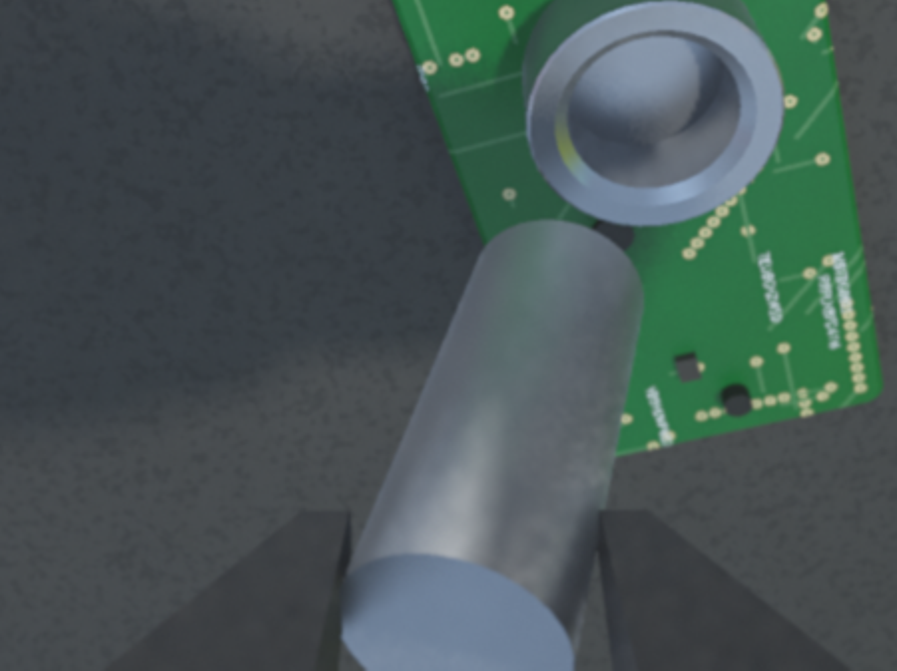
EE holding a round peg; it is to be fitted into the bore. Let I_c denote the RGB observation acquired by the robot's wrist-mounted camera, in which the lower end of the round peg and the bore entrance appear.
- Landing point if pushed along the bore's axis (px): (547, 203)
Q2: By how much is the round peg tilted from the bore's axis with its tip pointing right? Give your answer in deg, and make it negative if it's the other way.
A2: 14
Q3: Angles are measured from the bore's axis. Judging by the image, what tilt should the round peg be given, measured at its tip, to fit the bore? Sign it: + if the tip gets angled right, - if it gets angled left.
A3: -14°
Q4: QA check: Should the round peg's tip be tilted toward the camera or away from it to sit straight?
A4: The tip should be tilted 4° toward the camera.
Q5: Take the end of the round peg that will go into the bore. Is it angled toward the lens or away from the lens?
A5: Away from the lens
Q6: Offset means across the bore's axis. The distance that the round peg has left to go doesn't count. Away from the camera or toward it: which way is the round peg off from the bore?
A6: away
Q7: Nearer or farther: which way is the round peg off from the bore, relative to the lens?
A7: Farther
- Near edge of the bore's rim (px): (643, 44)
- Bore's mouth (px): (655, 122)
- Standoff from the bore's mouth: 19.2 mm
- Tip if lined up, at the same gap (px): (679, 205)
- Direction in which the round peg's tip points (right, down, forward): [0.25, -0.52, 0.82]
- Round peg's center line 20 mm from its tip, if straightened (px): (570, 412)
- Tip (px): (557, 292)
